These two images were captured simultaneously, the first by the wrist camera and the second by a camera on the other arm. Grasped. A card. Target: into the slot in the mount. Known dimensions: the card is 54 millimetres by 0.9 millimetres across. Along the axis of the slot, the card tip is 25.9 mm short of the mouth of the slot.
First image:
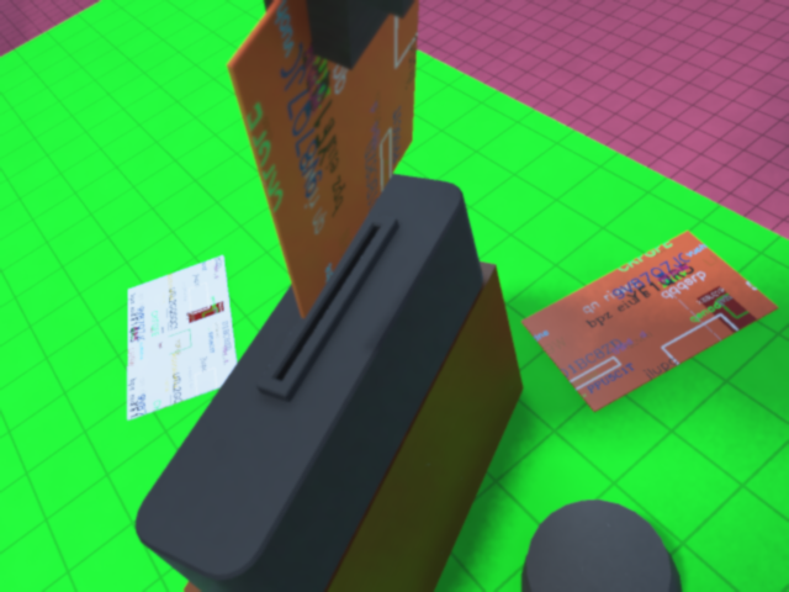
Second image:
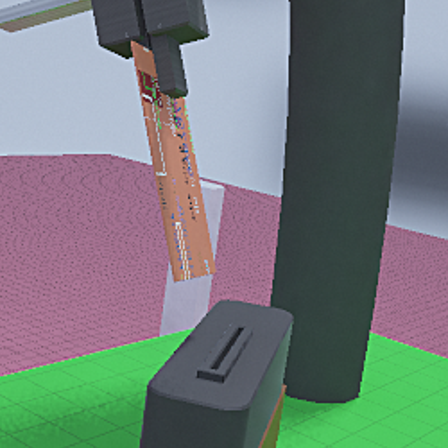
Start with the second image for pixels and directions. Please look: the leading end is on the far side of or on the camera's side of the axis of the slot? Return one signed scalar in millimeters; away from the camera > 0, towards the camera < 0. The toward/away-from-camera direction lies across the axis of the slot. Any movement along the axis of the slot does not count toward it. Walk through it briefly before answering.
The second image: leading end at (196, 277), slot at (228, 345)
The first image: leading end at (359, 224), slot at (330, 296)
Let g be the gap along the axis, d the offset away from the second image's camera, and s the offset to the right in the second image
s ≈ -15.8 mm
In the second image it looks 23.6 mm out along the axis: 0.95 g + 0.32 d + 0.01 s = 23.6
In the first image it looks 12.3 mm out along the axis: 0.7 g - 0.55 d + 0.45 s = 12.3
Solving: g = 25.8 mm, d = -2.4 mm
Answer: -2.4

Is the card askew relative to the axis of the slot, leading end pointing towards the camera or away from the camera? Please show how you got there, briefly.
If it were straight, the card would be seen about 75° from end-on
It's seen about 89° from end-on
Its upper end leans 89 - 75 = 14° away from the camera, so its leading end points towards the camera
Answer: towards

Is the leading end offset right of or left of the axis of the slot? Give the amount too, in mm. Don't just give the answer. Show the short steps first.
Leading end at (196, 277), slot at (228, 345)
Gap along the axis ≈ 25.9 mm
Pushed straight in, it lands at (187, 341)
Its miss has a component of 41.0 px left
Scale that way ≈ 2.6 px/mm
Offset = 41.0 / 2.6 = 15.8 mm
Answer: left, 15.8 mm

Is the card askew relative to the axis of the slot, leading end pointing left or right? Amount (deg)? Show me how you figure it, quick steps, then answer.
Leading end at (196, 277)
50 mm back along its center line: (173, 147)
If it were straight, that would be at (214, 145)
The difference has a component of 42.3 px left
At about 2.69 px/mm, that's 42.3 / 2.69 = 15.7 mm
Its upper end leans asin(15.7 / 50) = 18° that way, so its leading end points right
Answer: right, 18°

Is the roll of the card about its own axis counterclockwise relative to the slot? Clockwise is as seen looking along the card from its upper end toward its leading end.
no
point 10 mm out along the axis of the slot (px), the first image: (318, 272)
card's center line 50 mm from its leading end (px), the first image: (349, 92)
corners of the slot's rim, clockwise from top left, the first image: (373, 224), (379, 225), (281, 379), (274, 376)
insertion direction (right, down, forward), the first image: [0.24, 0.63, 0.74]
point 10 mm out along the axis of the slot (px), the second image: (232, 321)
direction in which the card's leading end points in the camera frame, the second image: [0.18, 0.98, -0.02]
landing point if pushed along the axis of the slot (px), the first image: (387, 293)

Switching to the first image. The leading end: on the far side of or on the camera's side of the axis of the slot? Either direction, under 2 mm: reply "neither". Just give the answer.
camera's side

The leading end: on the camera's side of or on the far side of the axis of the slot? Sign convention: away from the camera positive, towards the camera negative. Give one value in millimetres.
-7.5
